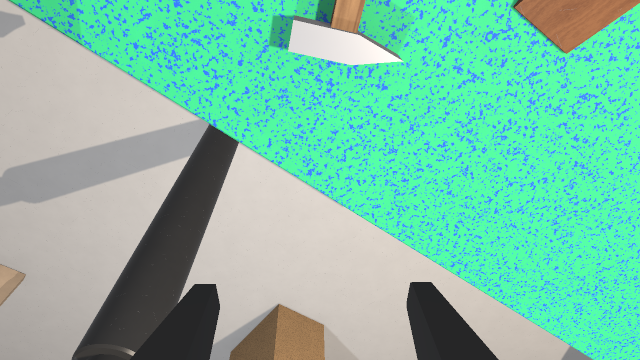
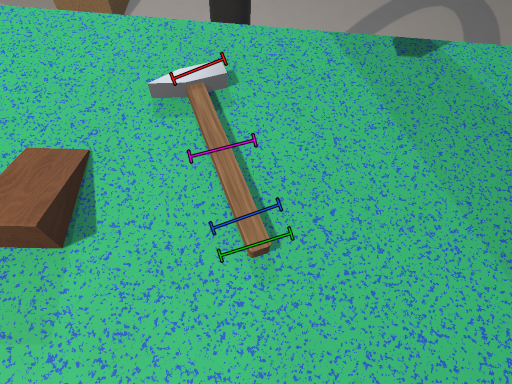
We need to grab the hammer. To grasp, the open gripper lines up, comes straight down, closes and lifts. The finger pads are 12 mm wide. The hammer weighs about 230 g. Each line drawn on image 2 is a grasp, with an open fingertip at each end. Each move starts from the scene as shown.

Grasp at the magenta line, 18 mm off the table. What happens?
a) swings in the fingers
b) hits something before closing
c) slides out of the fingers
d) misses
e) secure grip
d

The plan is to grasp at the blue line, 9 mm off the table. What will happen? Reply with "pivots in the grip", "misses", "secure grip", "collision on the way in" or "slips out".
pivots in the grip
